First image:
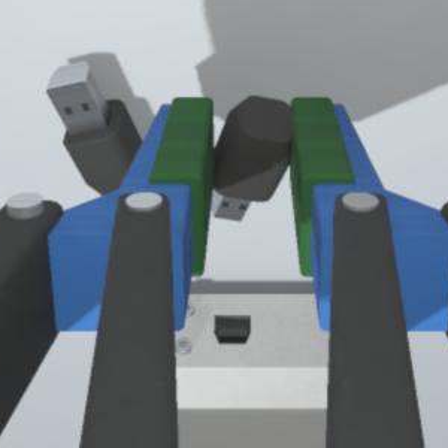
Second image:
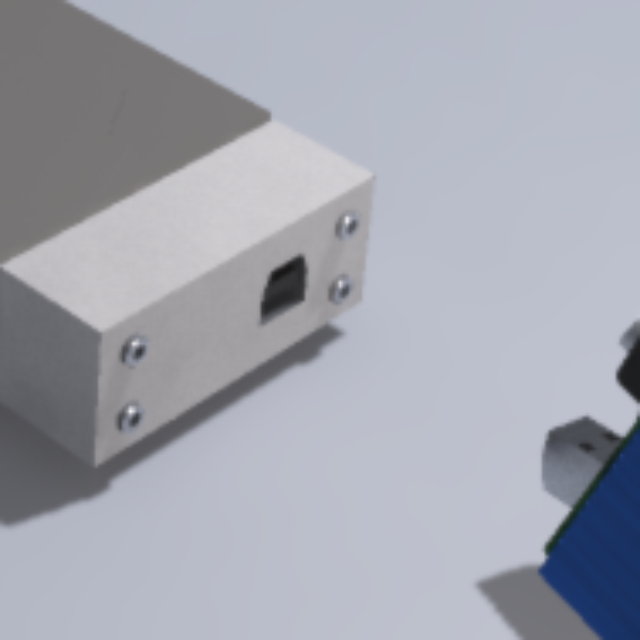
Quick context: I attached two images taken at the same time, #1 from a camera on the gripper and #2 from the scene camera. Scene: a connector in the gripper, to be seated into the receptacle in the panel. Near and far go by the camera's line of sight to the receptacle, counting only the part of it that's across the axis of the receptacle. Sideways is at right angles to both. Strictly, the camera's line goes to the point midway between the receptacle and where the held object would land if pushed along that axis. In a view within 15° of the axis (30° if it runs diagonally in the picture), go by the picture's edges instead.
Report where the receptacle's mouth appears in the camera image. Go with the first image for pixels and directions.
(232, 329)
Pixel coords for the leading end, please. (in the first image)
(227, 204)
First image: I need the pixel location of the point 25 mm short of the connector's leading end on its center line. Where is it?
(261, 133)
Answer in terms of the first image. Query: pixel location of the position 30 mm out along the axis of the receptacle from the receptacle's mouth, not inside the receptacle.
(230, 245)
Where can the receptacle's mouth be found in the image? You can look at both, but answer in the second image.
(284, 288)
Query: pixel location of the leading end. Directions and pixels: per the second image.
(567, 449)
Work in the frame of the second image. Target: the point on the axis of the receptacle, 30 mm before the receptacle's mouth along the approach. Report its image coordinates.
(473, 401)
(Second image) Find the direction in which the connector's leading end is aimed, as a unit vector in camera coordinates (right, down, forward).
[-0.47, -0.21, 0.86]
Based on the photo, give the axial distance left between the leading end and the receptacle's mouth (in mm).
43.4 mm
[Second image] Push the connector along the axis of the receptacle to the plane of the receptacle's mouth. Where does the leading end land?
(286, 282)
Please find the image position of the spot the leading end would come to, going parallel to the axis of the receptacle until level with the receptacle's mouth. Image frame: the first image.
(231, 332)
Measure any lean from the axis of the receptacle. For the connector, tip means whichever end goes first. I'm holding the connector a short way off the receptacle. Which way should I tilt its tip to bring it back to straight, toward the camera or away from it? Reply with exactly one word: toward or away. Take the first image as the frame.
toward
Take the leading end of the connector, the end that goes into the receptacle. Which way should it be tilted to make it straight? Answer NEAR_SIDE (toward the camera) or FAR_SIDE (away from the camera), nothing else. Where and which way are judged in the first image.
NEAR_SIDE
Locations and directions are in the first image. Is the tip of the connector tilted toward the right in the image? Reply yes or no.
no
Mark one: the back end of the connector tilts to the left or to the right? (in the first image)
right
